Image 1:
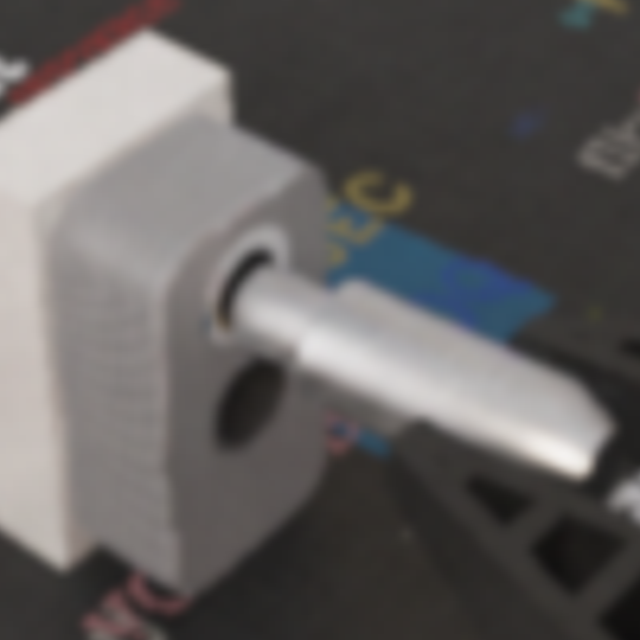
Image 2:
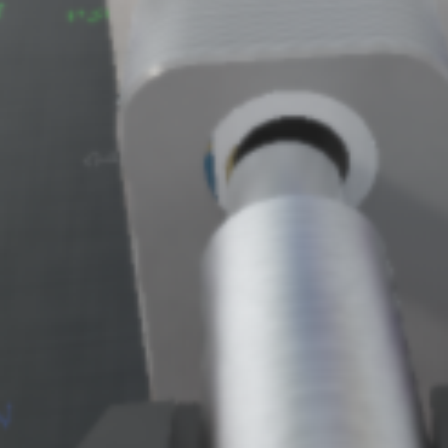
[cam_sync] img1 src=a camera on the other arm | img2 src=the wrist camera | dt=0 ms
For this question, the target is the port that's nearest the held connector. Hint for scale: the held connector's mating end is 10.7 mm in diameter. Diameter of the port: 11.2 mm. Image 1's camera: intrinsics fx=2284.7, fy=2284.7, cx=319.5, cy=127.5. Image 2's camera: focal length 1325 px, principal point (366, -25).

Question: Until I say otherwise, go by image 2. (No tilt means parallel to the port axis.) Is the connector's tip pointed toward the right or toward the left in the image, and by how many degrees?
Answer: Toward the left, 2°

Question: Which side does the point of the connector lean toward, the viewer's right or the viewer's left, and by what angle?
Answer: The viewer's left, 2°

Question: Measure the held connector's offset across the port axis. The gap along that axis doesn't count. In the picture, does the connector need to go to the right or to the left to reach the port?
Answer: It needs to go to the right.

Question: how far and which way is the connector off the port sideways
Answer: 1 mm left

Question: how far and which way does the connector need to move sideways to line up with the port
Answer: 1 mm right

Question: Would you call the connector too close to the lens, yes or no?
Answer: No
